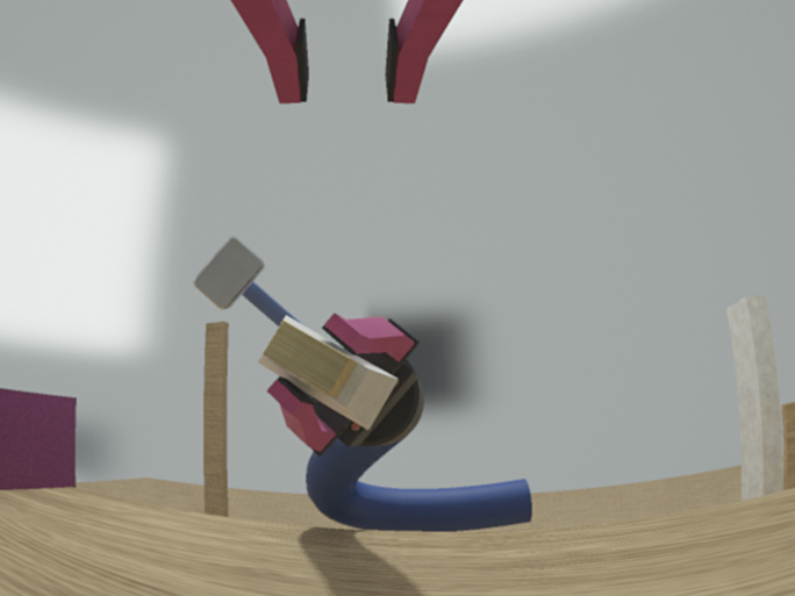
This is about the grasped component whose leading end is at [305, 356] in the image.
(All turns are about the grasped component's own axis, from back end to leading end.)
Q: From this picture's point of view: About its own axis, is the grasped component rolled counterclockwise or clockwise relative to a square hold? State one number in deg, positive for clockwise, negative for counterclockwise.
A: -11
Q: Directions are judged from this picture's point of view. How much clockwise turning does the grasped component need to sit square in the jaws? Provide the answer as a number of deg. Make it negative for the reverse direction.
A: +11
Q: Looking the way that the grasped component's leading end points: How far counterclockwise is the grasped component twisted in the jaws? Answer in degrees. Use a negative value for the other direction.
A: -11
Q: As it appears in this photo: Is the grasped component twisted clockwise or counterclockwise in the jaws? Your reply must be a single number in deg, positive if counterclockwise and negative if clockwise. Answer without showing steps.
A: +11
